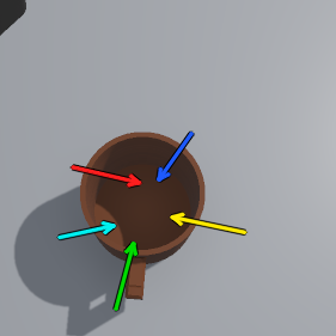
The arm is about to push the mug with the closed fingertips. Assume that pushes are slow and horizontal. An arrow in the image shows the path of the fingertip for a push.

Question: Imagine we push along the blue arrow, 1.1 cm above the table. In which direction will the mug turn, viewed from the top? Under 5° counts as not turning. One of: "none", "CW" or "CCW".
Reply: none
